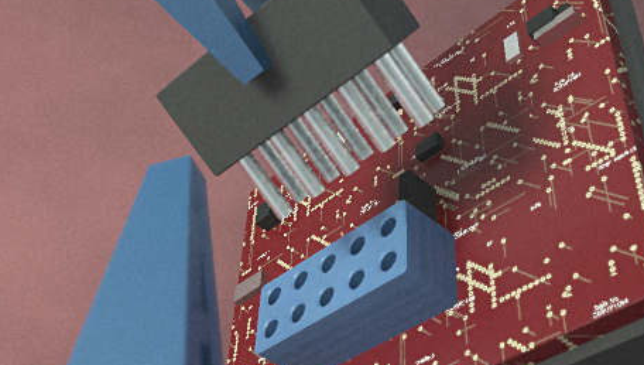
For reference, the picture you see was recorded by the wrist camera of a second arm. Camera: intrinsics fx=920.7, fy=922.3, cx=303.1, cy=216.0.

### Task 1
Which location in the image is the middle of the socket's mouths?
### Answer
x=325, y=278

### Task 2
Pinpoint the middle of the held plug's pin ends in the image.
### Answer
x=360, y=163

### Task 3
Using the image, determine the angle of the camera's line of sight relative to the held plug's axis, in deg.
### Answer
85°

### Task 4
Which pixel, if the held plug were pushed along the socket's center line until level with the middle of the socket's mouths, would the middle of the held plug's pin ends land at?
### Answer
x=410, y=200

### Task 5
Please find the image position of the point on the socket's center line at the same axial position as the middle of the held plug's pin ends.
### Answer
x=274, y=247

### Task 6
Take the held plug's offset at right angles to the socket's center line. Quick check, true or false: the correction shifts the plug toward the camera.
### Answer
False

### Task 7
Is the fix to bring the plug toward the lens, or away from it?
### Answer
Away from the lens, 9.4 mm.

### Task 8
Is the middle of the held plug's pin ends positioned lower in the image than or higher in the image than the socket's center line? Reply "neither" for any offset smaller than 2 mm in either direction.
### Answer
higher

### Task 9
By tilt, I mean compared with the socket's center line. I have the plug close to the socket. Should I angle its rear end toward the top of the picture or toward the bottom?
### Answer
Bottom

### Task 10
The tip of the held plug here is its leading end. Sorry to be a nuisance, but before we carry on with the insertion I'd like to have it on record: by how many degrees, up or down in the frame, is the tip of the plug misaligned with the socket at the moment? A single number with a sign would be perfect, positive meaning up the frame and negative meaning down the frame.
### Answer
-20°

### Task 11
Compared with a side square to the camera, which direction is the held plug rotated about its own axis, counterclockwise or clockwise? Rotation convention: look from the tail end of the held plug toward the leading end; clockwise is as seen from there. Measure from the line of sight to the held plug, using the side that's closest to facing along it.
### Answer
clockwise

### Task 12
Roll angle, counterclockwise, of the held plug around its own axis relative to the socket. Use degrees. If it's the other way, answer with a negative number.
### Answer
5

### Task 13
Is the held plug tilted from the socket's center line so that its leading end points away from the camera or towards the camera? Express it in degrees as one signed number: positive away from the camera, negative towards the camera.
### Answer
-23

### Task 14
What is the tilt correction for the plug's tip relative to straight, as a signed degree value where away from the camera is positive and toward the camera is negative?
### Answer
+23°
